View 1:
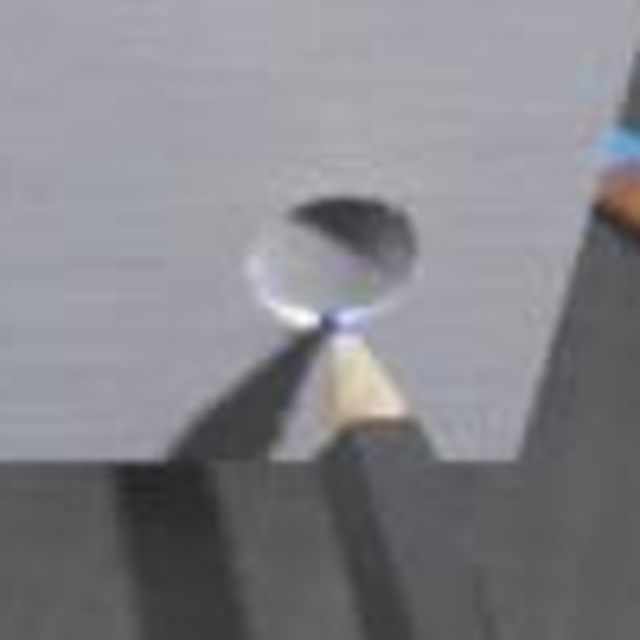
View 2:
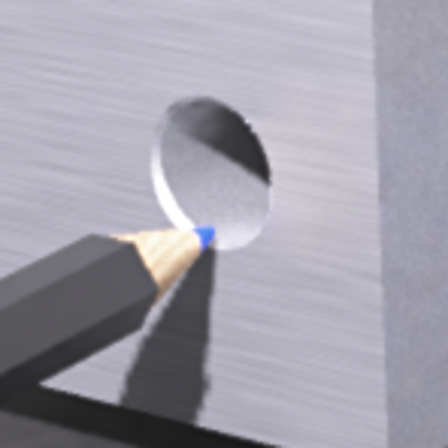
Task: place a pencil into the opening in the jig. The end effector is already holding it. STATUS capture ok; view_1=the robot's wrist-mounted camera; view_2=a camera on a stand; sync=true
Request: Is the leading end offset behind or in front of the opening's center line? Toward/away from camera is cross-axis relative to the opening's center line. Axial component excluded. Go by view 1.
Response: Behind
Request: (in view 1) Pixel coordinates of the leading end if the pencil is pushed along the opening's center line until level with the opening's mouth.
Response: [331, 309]
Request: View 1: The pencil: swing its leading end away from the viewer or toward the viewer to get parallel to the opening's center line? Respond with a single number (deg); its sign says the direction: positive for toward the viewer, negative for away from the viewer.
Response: -3
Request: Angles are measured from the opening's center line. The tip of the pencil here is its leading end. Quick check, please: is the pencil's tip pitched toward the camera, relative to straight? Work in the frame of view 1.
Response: Yes
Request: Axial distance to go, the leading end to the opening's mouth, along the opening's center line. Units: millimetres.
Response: 0.6 mm
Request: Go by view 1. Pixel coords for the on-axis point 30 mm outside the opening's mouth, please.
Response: [392, 567]
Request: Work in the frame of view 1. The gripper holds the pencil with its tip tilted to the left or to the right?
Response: The tip is tilted to the left.
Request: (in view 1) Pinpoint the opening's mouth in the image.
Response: [336, 262]
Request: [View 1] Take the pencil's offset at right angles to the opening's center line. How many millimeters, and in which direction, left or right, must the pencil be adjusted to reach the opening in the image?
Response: 1.1 mm, right
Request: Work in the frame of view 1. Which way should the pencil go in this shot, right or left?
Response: It should go right.
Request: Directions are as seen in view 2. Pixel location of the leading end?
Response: [211, 232]
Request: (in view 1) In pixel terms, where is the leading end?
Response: [331, 314]
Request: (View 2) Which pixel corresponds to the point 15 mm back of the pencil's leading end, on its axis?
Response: [111, 283]
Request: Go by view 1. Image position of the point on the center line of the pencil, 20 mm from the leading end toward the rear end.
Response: [391, 510]
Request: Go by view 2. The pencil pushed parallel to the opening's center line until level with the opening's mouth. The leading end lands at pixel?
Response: [215, 230]
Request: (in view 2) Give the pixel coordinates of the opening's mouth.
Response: [211, 172]
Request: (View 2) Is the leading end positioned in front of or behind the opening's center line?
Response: Behind
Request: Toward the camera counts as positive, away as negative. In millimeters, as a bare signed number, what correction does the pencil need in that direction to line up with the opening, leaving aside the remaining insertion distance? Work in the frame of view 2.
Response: 2.1
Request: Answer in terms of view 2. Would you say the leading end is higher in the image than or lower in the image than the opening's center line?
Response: Lower
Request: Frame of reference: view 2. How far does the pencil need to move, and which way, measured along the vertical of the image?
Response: 5.0 mm toward the top
